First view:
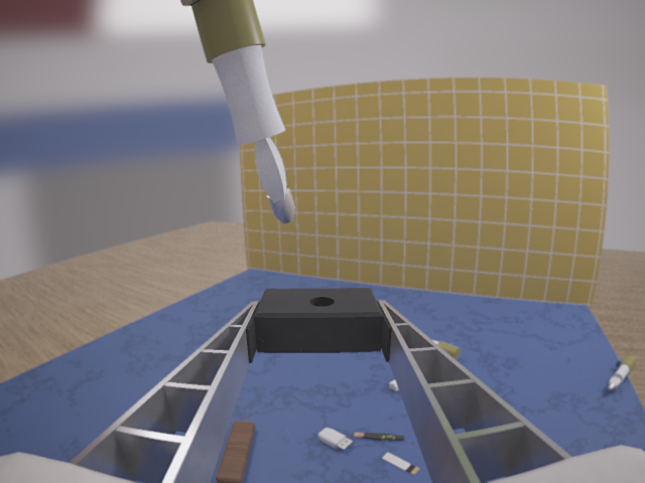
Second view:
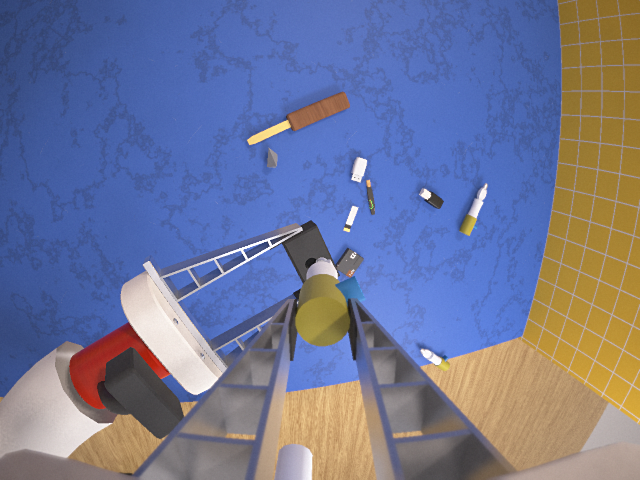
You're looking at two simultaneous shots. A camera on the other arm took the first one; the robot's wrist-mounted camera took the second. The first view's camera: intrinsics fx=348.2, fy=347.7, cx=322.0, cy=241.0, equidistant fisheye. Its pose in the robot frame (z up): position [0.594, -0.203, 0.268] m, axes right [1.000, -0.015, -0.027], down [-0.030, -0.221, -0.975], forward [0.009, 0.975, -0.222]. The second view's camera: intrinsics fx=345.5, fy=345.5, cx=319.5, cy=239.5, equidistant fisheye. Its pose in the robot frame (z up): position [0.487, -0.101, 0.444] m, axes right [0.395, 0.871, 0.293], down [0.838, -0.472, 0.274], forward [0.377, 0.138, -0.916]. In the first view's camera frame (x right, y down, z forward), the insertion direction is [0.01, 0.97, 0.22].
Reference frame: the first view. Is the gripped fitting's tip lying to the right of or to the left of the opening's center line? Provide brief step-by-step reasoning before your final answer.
Tip at [287, 221], opening at [322, 301]
Gap along the axis ≈ 30.6 mm
Pushed straight in, it lands at [289, 298]
Its miss has a component of 32.0 px to the left
Scale that way ≈ 2.59 px/mm
Offset = 32.0 / 2.59 = 12.4 mm
So: Left
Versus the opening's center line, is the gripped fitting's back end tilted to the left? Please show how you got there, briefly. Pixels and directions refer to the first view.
Tip at [287, 221]
50 mm back along its center line: [246, 88]
If it were straight, that would be at [286, 86]
The difference has a component of 36.1 px to the left
At about 2.86 px/mm, that's 36.1 / 2.86 = 12.6 mm
Its back end leans asin(12.6 / 50) = 15° that way, so its tip points to the right
So: Yes
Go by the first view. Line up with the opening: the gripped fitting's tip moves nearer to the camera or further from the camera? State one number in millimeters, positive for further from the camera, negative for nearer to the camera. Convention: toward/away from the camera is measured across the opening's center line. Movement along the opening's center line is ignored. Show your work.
The first view: tip at [287, 221], opening at [322, 301]
The second view: tip at [321, 262], opening at [311, 263]
Let g be the gap along the axis, d the offset away from the first view's camera, and s the offset to the right in the first view
s ≈ -12.4 mm
In the first view it looks 29.5 mm out along the axis: 0.92 g + 0.39 d + 0.02 s = 29.5
In the second view it looks 5.8 mm across the axis (right is positive): 0.99 d - 0.14 s = 5.8
Solving: g = 30.6 mm, d = 4.1 mm
So: -4.1
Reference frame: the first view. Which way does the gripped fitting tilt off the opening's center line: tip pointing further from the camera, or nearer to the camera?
Further
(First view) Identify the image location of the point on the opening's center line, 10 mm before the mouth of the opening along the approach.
[321, 276]
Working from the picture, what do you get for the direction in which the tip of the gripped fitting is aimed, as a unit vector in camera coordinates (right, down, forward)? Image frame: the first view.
[0.25, 0.87, 0.43]
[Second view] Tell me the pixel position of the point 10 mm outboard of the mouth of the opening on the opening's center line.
[315, 268]
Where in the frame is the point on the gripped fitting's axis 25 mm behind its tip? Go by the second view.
[322, 272]
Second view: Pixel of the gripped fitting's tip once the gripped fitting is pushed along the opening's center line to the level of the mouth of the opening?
[308, 247]
